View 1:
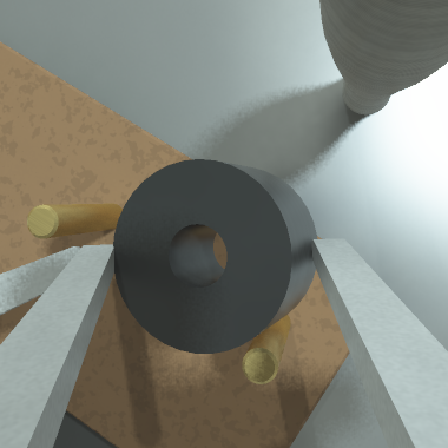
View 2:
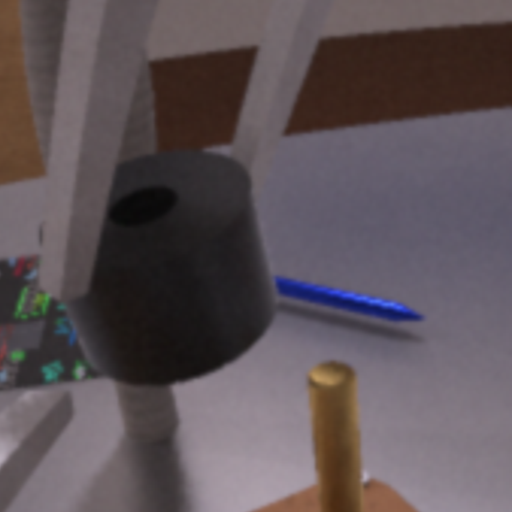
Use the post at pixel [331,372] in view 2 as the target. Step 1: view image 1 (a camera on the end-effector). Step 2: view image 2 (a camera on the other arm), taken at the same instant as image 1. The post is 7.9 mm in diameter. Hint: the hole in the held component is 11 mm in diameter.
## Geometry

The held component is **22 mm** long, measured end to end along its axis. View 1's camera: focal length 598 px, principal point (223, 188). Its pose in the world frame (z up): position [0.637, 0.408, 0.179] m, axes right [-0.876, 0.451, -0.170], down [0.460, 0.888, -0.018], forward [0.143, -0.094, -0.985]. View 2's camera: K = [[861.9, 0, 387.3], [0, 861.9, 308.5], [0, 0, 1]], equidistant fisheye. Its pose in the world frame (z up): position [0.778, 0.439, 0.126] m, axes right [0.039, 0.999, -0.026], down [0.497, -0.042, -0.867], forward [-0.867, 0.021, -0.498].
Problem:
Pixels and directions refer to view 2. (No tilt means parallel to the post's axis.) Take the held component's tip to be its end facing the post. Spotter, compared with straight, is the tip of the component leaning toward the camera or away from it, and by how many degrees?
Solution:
Away from the camera, 8°

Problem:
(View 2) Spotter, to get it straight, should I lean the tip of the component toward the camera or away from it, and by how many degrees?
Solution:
Toward the camera, 8°

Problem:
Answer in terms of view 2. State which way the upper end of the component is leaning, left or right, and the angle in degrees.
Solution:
Left, 7 degrees

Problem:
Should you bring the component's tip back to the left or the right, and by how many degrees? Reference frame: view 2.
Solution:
The left, 7°

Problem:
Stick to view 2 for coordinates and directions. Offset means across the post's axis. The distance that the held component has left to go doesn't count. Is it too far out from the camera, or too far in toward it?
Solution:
Too far out from the camera, 12.5 mm.

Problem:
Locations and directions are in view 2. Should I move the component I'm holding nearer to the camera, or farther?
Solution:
I should move it nearer.
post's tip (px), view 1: (259, 366)
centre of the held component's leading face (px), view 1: (238, 247)
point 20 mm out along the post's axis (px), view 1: (247, 396)
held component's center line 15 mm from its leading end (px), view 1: (211, 253)
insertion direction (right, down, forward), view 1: [0.17, 0.02, 0.99]
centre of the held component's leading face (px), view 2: (178, 316)
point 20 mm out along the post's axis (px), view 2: (323, 258)
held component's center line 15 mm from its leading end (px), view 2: (154, 241)
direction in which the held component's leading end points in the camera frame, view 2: [0.11, 0.77, 0.63]
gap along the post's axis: 6.4 mm
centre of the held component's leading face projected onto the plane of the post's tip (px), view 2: (184, 349)
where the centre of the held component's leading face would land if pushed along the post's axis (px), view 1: (242, 245)
